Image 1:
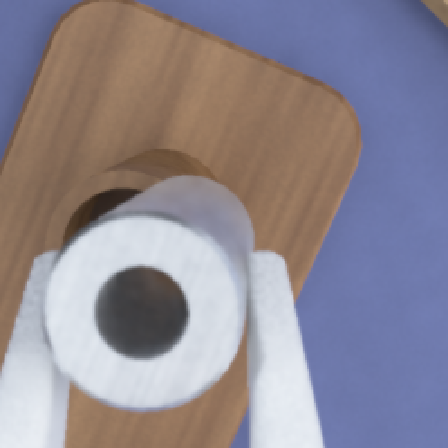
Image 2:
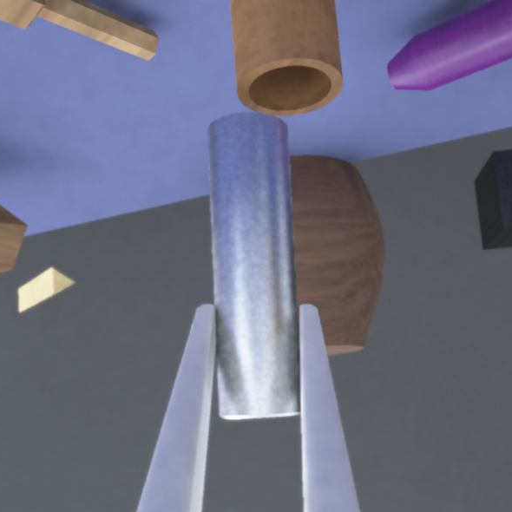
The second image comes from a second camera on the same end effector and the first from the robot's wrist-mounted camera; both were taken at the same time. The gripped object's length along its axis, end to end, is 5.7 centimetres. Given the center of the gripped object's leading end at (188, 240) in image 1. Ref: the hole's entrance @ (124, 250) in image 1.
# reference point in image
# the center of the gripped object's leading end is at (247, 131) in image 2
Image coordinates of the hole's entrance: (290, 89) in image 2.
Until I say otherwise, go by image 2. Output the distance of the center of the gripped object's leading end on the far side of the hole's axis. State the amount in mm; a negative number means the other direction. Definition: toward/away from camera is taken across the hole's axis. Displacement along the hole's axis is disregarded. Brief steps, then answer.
Leading end at (247, 131), hole at (290, 89)
Gap along the axis ≈ 6.8 mm
Pushed straight in, it lands at (245, 99)
Its miss has a component of 5.6 px further from the camera
Scale that way ≈ 2.62 px/mm
Offset = 5.6 / 2.62 = 2.1 mm
=> 2.1

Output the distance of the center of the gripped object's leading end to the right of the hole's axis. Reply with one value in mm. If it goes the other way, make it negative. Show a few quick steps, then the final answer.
Leading end at (247, 131), hole at (290, 89)
Gap along the axis ≈ 6.8 mm
Pushed straight in, it lands at (245, 99)
Its miss has a component of 45.4 px to the left
Scale that way ≈ 4.97 px/mm
Offset = 45.4 / 4.97 = 9.1 mm
=> -9.1

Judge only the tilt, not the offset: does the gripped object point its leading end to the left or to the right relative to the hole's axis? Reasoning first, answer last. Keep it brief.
Leading end at (247, 131)
50 mm back along its center line: (259, 379)
If it were straight, that would be at (267, 378)
The difference has a component of 7.8 px to the left
At about 5.19 px/mm, that's 7.8 / 5.19 = 1.5 mm
Its rear end leans asin(1.5 / 50) = 2° that way, so its leading end points to the right
=> right

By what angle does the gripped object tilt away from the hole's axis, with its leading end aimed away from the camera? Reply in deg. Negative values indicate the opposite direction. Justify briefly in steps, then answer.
If it were straight, the gripped object would be seen about 64° from end-on
It's seen about 66° from end-on
Its rear end leans 66 - 64 = 2° further from the camera, so its leading end points nearer to the camera
=> -2

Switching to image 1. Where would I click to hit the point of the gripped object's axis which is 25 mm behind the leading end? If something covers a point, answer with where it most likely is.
(173, 264)

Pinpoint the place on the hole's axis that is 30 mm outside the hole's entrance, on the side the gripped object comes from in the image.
(84, 290)

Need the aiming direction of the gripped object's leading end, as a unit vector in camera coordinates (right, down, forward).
[0.05, -0.16, 0.99]

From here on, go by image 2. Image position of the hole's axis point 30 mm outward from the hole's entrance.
(302, 235)

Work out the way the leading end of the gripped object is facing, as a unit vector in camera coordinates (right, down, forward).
[-0.05, -0.99, 0.09]

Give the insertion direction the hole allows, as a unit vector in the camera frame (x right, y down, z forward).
[-0.08, -0.99, 0.13]

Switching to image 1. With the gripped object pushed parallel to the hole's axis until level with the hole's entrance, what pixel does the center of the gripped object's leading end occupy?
(193, 233)
